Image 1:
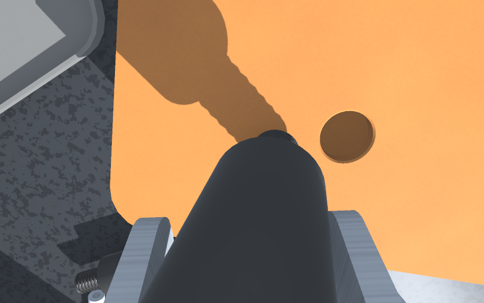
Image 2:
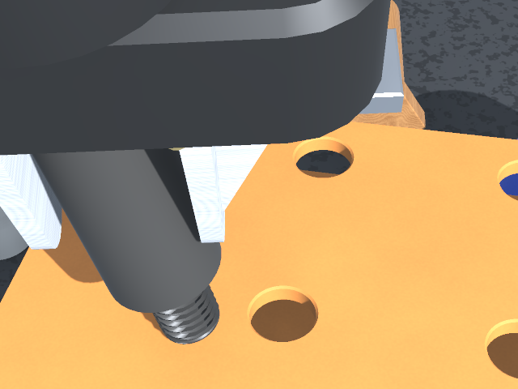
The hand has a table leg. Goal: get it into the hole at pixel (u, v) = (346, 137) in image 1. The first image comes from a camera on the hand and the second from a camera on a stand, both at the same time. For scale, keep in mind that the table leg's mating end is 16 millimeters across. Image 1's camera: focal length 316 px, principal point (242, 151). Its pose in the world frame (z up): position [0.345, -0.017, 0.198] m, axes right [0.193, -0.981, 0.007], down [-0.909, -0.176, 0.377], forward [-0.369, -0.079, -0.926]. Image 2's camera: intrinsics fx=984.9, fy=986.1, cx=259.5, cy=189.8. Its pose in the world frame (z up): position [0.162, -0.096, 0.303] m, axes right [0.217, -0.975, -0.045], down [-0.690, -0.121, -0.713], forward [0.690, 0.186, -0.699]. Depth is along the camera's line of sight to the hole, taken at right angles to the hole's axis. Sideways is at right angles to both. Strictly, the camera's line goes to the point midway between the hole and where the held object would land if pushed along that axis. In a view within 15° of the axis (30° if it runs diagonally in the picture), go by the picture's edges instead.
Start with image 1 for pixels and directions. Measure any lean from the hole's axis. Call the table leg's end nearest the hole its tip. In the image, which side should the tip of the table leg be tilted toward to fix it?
Left
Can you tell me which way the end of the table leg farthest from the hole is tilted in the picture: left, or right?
Left
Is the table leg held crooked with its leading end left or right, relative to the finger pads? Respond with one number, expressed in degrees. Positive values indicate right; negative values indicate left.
11
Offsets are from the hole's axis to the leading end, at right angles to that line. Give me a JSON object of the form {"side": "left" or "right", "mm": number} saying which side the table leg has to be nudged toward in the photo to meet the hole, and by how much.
{"side": "right", "mm": 21.8}
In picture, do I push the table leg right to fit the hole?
Yes
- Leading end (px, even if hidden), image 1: (275, 151)
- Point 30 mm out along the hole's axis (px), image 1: (386, 179)
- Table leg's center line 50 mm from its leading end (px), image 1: (251, 264)
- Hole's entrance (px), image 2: (282, 313)
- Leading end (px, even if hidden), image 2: (191, 319)
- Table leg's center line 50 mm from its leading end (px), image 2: (127, 189)
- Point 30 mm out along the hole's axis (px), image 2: (279, 234)
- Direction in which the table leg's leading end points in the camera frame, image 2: [0.23, 0.67, 0.71]
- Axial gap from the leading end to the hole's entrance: 2.4 mm
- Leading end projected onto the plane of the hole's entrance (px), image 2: (192, 325)
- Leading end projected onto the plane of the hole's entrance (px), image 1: (274, 148)
